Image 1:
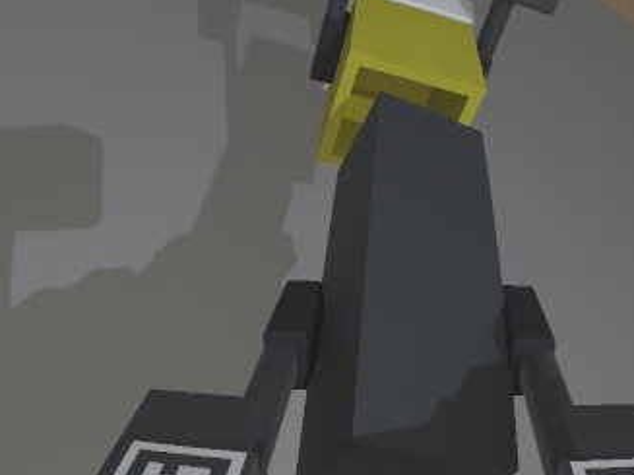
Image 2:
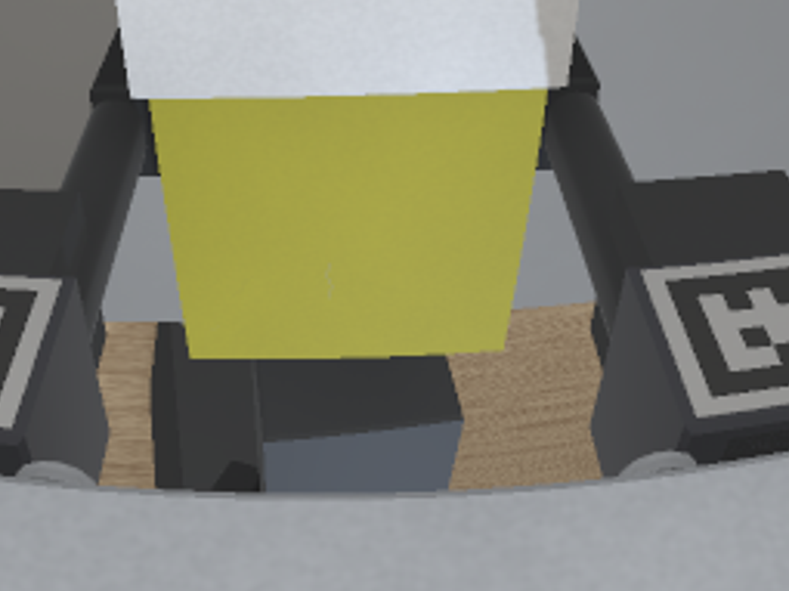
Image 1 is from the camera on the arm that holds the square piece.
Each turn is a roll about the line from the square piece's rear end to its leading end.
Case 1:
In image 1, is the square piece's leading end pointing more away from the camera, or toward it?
Away

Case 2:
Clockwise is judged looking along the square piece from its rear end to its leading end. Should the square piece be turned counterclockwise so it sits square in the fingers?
Yes

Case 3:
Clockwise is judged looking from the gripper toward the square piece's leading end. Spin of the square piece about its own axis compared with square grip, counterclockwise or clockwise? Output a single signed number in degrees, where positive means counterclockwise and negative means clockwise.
-25
